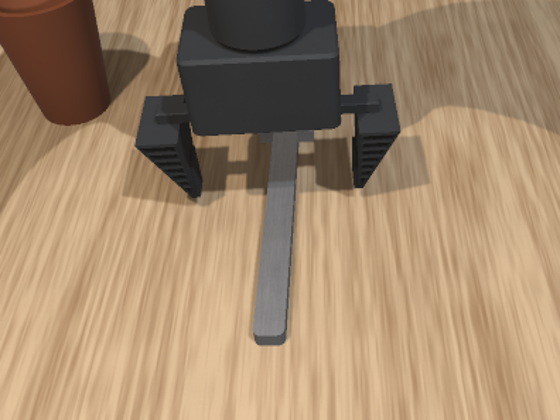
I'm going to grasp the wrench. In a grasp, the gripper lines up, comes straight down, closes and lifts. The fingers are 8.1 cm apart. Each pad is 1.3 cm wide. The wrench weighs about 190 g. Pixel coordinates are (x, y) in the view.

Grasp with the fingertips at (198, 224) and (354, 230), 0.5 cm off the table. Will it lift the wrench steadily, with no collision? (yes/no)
yes
